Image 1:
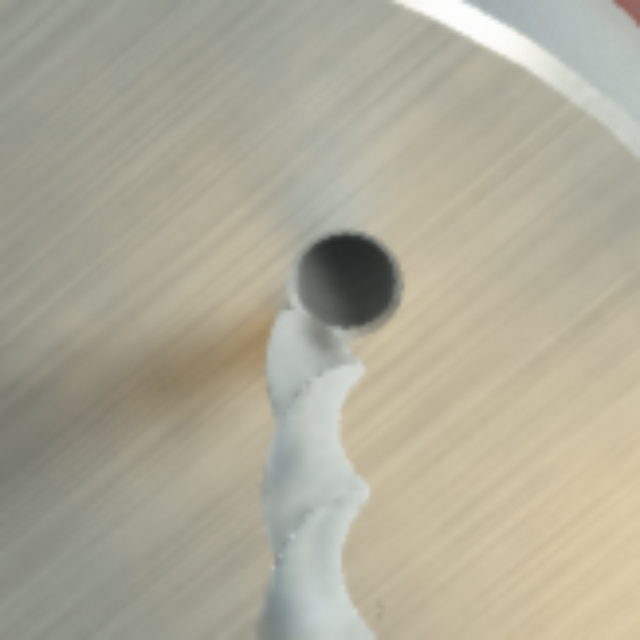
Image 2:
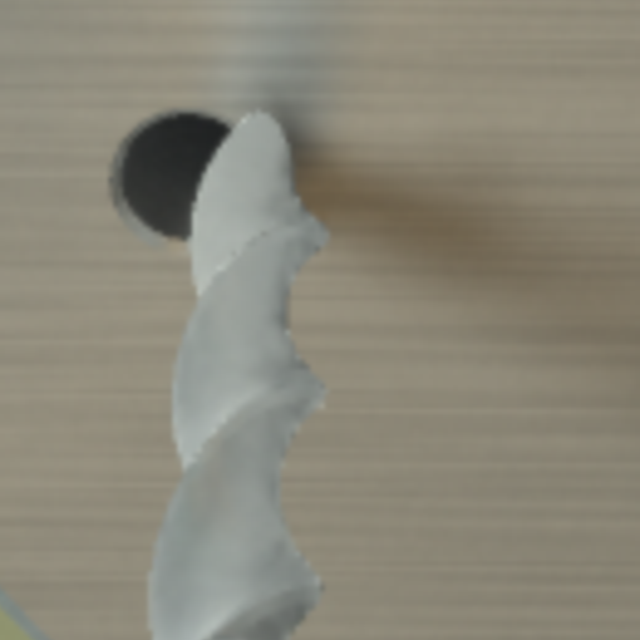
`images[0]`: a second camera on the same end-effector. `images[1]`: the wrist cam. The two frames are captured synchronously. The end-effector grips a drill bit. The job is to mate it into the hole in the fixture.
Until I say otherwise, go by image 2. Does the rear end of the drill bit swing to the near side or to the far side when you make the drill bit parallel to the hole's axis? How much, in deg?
2° to the far side
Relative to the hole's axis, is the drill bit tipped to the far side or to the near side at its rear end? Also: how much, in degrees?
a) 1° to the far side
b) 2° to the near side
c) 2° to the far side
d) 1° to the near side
b
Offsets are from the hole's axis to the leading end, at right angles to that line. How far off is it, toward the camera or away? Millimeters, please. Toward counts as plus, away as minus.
+1.1 mm
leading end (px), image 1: (315, 343)
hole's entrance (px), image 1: (345, 285)
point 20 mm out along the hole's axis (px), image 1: (345, 475)
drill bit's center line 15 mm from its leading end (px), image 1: (316, 496)
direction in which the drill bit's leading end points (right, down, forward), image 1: [-0.01, -0.20, 0.98]
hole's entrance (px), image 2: (188, 181)
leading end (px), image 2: (263, 173)
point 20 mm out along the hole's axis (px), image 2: (154, 453)
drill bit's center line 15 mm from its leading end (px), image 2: (252, 357)
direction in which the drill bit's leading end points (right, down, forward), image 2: [0.00, -0.19, 0.98]
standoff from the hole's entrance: 1.2 mm
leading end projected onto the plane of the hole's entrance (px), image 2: (264, 159)
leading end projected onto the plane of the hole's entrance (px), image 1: (315, 332)
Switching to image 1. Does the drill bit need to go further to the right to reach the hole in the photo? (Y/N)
Y
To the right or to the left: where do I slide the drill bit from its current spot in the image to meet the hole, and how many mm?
To the right, 1.4 mm
